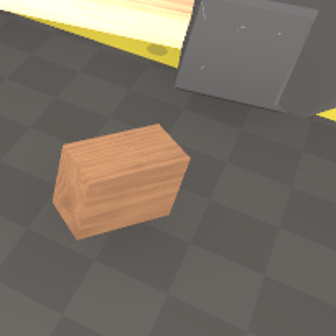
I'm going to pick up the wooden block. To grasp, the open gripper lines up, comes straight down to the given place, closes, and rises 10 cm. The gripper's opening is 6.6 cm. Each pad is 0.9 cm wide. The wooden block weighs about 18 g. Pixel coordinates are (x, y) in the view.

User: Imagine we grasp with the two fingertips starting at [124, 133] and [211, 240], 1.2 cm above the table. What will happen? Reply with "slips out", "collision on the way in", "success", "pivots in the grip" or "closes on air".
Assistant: success
